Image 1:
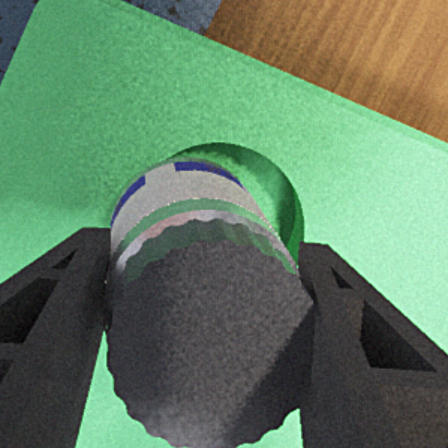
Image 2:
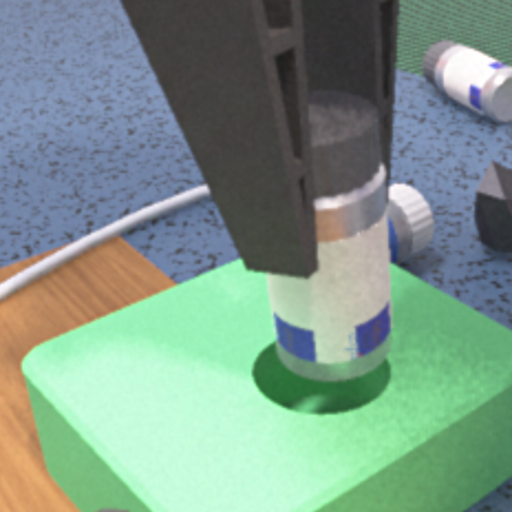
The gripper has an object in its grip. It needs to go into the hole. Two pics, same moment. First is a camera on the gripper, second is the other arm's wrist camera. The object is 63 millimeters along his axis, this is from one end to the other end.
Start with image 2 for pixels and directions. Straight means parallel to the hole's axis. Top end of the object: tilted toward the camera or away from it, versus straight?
Toward
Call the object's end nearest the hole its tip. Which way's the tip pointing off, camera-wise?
Away from the camera.
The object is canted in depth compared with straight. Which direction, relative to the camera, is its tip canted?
Away from the camera
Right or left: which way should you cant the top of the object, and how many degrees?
Right, 4 degrees
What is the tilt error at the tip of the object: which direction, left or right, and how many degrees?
Right, 4°
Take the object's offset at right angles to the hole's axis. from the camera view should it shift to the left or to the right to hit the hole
to the left
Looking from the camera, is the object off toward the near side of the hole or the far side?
Far side
